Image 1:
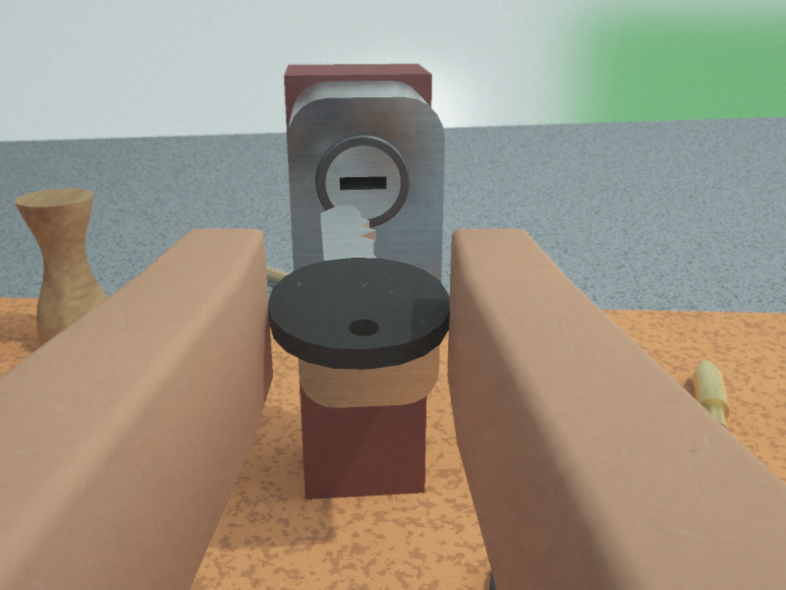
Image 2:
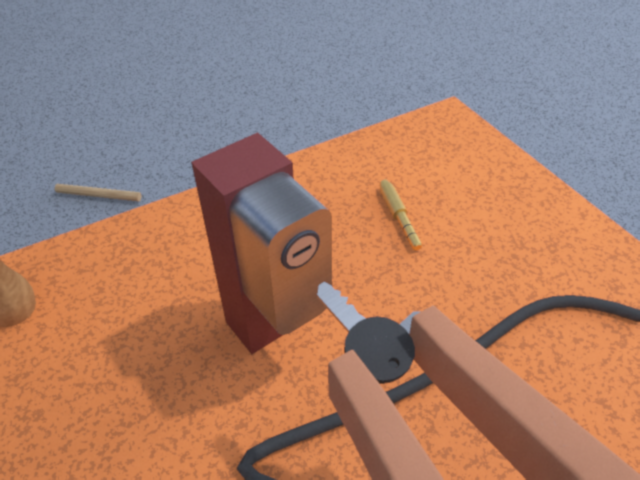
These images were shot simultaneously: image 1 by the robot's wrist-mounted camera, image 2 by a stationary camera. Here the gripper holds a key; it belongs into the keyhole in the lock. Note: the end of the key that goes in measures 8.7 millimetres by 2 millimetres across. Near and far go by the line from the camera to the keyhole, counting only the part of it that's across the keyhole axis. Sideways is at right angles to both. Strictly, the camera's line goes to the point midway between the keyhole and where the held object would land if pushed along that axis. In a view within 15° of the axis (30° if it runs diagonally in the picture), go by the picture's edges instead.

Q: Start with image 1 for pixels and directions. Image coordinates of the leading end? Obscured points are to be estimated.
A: [345, 210]
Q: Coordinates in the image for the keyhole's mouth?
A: [363, 183]
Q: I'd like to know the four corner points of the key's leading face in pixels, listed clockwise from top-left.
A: [337, 205], [352, 205], [352, 216], [337, 216]
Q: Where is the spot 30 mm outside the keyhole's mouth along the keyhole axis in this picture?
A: [373, 227]
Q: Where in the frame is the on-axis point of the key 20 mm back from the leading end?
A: [353, 264]
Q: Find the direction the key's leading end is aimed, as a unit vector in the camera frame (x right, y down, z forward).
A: [-0.11, -0.49, 0.86]
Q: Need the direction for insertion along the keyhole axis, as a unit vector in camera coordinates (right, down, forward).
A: [-0.09, -0.37, 0.93]
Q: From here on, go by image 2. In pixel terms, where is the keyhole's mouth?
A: [301, 251]
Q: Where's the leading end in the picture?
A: [321, 284]
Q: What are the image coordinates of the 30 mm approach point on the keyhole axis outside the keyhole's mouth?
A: [349, 298]
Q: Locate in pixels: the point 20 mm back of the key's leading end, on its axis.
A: [355, 322]
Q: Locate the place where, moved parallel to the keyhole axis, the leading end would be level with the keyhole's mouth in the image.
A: [293, 256]
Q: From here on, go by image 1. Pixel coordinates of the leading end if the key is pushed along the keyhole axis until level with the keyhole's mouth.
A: [342, 185]
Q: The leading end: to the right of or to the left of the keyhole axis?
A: left
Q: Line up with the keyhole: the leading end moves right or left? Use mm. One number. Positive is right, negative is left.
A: 4
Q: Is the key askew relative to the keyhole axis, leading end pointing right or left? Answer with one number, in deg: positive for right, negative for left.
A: -1.3
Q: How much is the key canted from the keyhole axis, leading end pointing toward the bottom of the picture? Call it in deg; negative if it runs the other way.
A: -8.1
